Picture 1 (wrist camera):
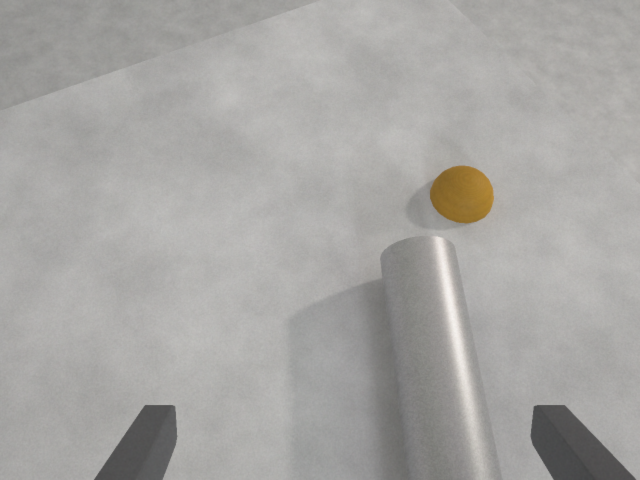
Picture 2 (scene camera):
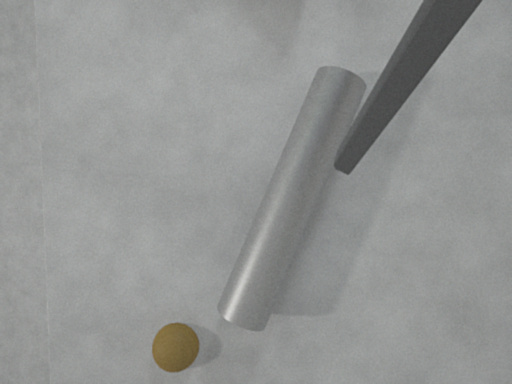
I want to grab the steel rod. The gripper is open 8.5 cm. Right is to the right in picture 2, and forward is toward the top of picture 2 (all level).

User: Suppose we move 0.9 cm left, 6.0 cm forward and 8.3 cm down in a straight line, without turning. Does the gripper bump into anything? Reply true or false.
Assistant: false
